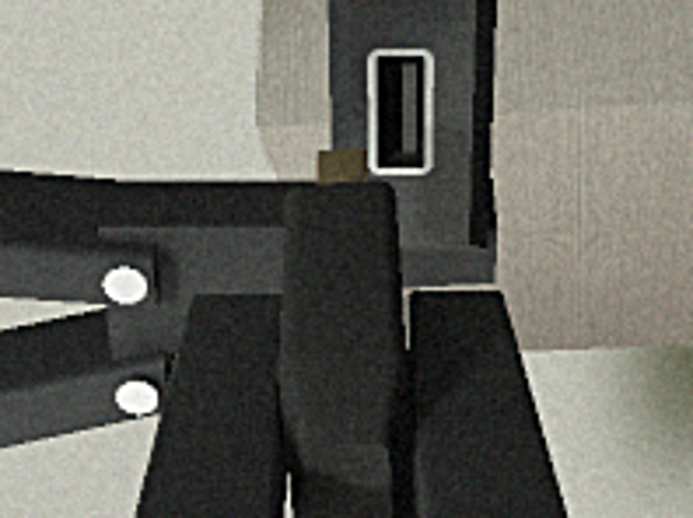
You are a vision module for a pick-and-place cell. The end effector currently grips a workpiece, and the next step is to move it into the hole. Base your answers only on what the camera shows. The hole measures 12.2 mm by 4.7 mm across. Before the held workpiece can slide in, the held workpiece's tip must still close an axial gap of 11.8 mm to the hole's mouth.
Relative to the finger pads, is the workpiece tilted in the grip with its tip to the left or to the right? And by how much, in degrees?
0°
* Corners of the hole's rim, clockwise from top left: x=375, y=55, x=426, y=55, x=424, y=168, x=376, y=168
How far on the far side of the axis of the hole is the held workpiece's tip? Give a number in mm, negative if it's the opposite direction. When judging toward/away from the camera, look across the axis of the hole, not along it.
3
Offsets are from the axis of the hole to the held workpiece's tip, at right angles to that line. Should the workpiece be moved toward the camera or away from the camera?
toward the camera
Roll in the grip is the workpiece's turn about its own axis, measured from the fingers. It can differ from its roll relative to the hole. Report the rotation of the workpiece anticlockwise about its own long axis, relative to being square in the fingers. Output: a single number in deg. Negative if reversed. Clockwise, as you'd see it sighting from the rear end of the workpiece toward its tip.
2
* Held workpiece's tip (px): x=345, y=206
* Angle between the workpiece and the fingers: 0°
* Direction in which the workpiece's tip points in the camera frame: [-0.02, -0.52, 0.85]
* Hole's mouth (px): x=400, y=113
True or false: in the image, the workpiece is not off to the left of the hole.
False
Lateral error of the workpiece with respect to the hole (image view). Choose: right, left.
Left
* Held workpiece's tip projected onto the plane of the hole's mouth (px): x=347, y=141
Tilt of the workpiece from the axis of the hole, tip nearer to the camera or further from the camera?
Further
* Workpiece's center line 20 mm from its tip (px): x=347, y=329
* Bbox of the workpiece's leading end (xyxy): [316, 146, 373, 263]
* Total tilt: 3°
